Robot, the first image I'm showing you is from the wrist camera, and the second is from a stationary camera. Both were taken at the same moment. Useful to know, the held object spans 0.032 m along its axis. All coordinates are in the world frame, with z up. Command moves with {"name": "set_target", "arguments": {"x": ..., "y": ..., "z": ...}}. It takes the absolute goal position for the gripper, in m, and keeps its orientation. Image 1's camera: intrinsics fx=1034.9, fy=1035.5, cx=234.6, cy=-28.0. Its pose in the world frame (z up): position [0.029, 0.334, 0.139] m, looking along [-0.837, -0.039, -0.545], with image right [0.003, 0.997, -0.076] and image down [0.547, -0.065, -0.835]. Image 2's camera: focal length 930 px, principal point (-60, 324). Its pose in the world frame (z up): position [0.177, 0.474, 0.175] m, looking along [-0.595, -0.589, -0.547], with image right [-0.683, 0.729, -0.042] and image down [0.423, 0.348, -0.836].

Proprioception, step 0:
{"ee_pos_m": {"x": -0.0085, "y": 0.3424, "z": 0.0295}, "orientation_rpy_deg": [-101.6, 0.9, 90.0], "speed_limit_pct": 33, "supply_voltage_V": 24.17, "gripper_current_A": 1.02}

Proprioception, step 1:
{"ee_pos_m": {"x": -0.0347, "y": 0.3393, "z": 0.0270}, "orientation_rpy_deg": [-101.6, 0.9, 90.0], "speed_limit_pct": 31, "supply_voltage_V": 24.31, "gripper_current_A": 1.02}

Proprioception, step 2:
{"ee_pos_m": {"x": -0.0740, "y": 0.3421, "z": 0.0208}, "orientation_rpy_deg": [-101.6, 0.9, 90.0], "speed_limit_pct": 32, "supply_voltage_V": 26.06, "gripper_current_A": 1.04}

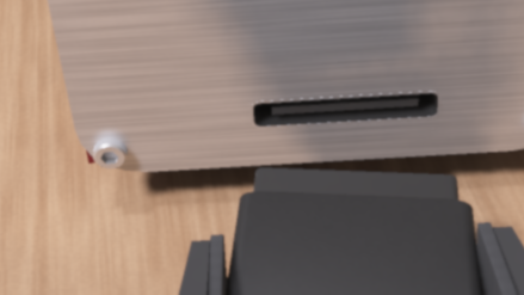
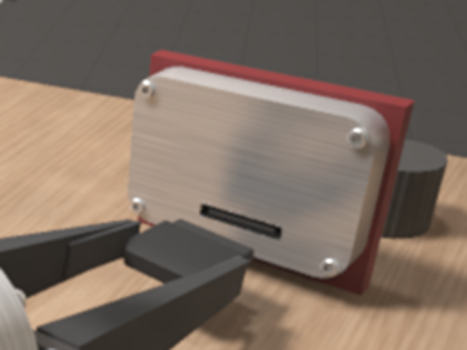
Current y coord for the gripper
0.3421
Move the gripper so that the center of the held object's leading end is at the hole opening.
{"name": "set_target", "arguments": {"x": -0.0913, "y": 0.3421, "z": 0.0208}}
